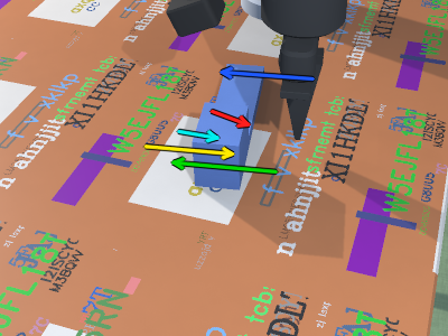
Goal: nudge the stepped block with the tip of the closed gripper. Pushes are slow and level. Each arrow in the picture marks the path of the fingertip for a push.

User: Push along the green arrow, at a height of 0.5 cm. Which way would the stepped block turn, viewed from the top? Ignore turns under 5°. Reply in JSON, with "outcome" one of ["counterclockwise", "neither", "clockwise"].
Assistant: {"outcome": "clockwise"}
